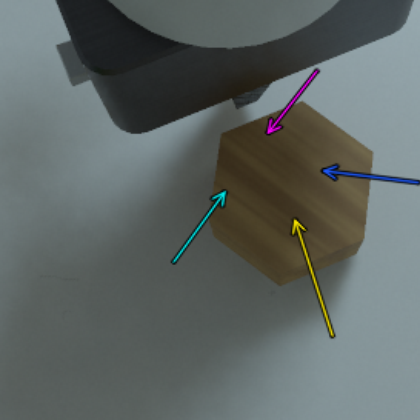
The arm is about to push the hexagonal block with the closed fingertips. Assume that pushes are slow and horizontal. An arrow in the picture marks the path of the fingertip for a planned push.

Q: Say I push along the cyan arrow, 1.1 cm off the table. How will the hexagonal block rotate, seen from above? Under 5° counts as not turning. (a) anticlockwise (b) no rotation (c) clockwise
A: c
